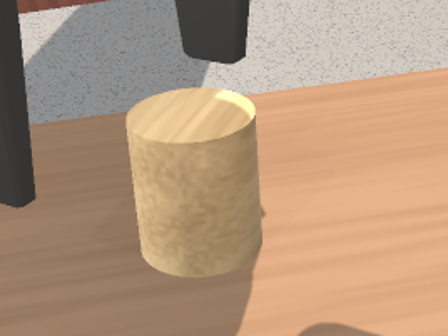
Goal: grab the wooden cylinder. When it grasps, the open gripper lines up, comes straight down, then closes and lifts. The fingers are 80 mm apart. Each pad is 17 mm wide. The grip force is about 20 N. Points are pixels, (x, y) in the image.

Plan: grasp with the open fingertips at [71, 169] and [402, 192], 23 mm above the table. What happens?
It's held firmly, and lifts cleanly.
